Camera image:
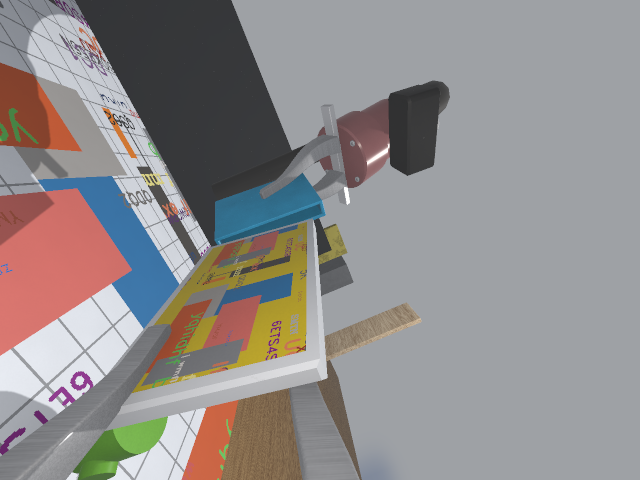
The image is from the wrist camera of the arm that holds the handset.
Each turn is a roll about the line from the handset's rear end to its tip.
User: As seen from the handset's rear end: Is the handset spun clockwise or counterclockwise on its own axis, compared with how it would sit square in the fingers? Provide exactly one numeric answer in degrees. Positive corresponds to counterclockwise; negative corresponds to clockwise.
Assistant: 15
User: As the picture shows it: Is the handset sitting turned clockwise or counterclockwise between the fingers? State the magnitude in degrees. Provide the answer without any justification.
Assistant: Counterclockwise, 15°
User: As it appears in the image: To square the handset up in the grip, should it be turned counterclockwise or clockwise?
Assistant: Clockwise
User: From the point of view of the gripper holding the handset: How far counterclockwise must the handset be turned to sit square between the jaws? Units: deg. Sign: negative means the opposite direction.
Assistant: -15
